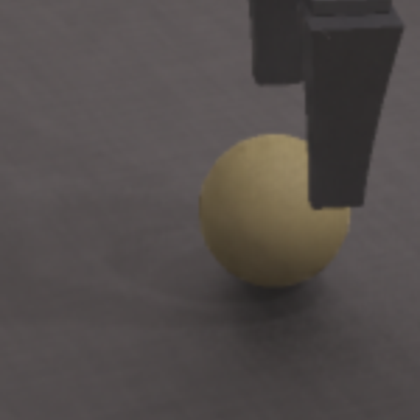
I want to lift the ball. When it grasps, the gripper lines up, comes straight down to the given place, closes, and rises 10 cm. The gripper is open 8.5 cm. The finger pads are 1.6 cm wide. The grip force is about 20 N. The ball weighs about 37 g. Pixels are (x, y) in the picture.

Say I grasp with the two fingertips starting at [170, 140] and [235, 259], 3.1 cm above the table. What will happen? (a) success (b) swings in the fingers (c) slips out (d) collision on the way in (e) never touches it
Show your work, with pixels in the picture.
Way in: clear.
The fingers overlap it by 1.1 cm from their tips.
They meet a corner or a slope.
That's too steep for friction to hold.
Answer: c
